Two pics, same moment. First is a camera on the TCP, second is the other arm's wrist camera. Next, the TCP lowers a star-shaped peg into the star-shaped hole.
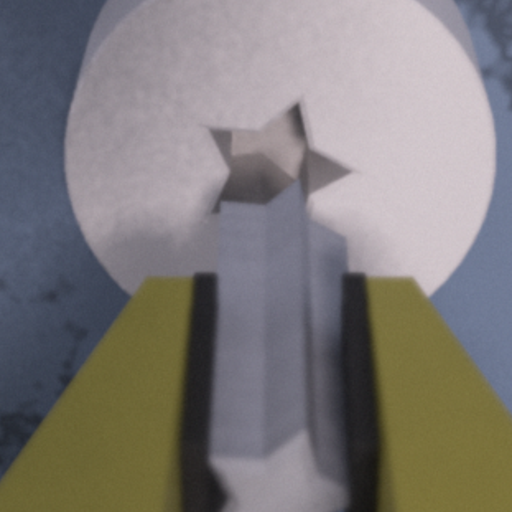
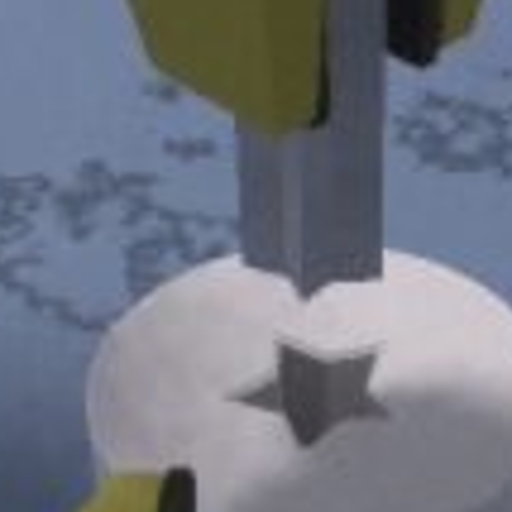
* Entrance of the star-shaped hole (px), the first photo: (273, 174)
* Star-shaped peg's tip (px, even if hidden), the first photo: (277, 233)
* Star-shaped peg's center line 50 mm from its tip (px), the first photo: (278, 491)
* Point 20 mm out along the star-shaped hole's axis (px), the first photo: (273, 251)
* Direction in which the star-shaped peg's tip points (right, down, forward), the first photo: [0.00, -0.54, 0.84]
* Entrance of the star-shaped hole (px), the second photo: (318, 387)
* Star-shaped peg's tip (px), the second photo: (315, 265)
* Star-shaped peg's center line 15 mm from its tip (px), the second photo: (313, 148)
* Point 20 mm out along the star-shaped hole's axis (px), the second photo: (315, 245)
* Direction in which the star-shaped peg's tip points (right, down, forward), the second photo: [-0.01, 0.69, 0.72]
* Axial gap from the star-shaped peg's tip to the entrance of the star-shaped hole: 16.8 mm
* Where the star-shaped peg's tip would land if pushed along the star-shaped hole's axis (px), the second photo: (318, 383)
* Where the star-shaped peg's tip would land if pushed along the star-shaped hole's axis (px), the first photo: (277, 170)

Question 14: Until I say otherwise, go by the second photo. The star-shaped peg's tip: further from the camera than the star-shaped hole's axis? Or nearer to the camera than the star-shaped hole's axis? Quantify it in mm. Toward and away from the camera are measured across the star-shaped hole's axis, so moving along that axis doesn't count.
Further, 0.7 mm

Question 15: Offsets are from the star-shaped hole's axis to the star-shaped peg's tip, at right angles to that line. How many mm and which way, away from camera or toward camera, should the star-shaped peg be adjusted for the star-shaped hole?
0.7 mm toward the camera.

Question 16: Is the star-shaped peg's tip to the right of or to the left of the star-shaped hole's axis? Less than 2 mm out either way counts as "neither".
neither

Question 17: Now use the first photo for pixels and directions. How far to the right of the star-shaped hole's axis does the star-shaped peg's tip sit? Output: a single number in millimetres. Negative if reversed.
0.5
